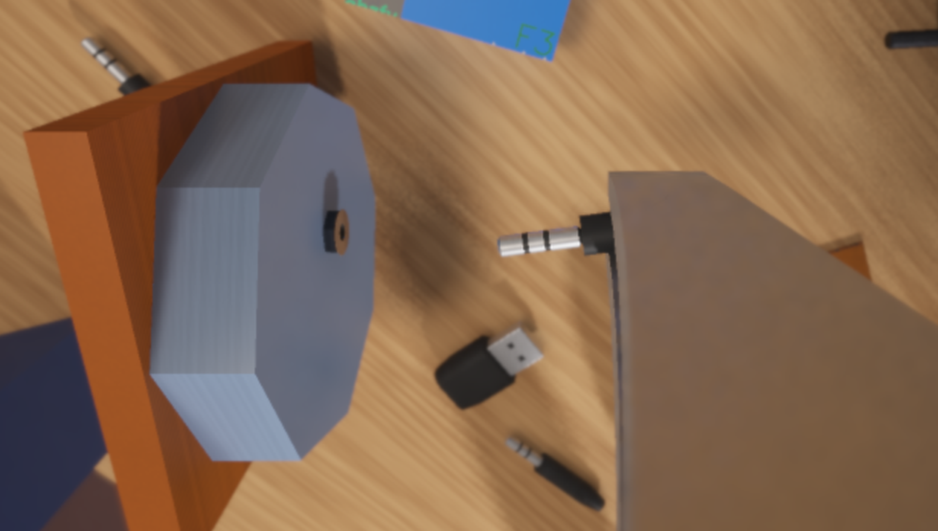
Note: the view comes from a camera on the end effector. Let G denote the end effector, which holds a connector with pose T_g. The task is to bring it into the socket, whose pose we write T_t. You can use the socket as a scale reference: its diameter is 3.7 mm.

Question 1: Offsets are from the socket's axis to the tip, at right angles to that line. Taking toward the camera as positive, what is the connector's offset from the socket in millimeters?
25.8 mm

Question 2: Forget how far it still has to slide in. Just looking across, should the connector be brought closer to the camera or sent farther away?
farther away

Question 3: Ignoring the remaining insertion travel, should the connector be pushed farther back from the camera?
Yes.

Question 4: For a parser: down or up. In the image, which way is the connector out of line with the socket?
down

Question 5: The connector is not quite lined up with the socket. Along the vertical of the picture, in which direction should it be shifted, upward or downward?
Upward

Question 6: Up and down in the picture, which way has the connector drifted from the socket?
Down

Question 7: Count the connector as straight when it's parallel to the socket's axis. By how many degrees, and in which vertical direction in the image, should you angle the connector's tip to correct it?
7° up

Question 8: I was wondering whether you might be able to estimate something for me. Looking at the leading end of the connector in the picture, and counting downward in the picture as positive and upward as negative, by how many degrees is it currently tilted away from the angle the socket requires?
+7°

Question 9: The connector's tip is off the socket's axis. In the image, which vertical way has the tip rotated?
Down
